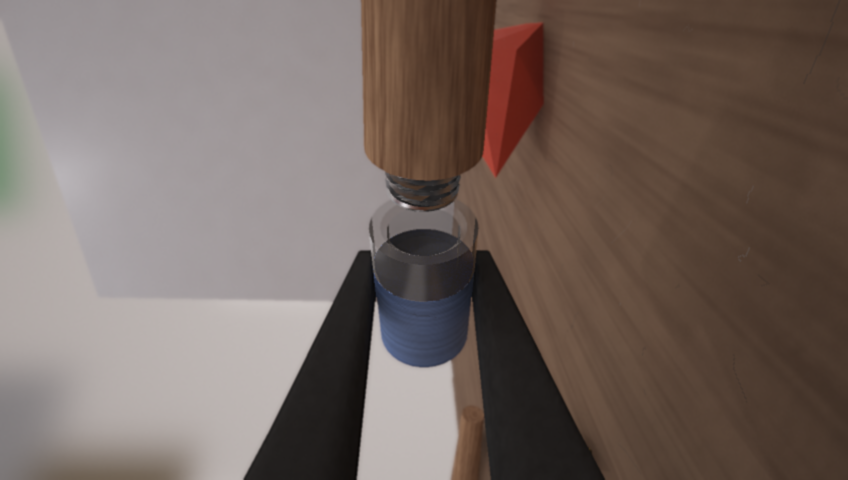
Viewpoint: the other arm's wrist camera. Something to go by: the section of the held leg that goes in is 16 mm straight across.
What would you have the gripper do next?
It's lined up and straight, so push it straight in.
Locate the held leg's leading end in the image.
[422, 190]
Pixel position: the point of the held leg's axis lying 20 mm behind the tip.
[425, 103]
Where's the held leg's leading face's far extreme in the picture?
[422, 170]
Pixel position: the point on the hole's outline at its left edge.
[386, 225]
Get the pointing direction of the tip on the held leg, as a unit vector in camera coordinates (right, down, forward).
[-0.03, 0.73, 0.68]
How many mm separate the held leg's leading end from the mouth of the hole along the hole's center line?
10.3 mm
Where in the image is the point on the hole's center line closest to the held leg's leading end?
[423, 189]
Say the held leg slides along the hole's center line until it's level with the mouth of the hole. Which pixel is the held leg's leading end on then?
[422, 226]
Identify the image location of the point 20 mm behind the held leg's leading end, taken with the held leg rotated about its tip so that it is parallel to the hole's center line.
[421, 103]
